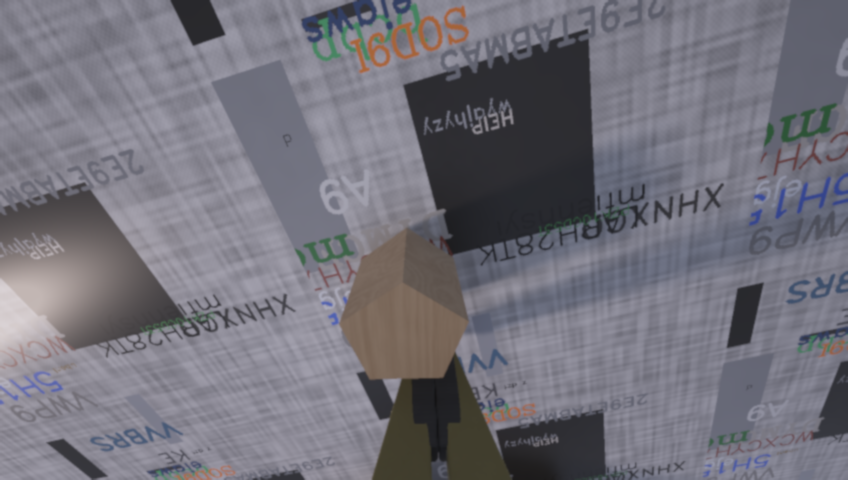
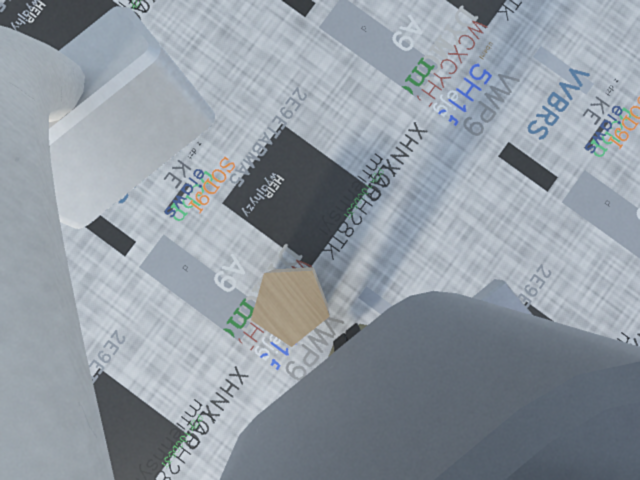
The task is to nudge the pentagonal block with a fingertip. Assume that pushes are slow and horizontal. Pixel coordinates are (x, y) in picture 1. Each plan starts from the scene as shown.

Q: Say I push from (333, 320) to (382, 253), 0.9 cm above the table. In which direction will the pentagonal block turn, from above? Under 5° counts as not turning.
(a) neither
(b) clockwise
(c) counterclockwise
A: b

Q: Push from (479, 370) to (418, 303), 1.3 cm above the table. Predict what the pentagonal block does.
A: It slides along with almost no turn.

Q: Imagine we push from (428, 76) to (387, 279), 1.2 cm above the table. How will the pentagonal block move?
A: It slides, and turns counterclockwise by about 20° (seen from above).

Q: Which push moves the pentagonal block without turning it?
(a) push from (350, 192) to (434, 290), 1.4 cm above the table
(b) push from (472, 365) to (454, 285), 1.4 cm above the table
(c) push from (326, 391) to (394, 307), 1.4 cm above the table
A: (c)

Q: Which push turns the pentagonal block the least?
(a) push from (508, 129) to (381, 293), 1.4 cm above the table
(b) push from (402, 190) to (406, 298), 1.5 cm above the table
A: (b)
